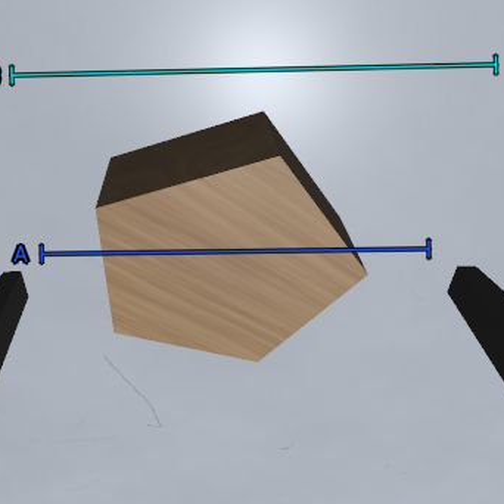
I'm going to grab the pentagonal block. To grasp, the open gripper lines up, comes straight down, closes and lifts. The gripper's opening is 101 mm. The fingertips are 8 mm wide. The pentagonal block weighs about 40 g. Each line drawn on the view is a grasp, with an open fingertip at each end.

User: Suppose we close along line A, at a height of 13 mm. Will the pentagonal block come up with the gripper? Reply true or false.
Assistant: true
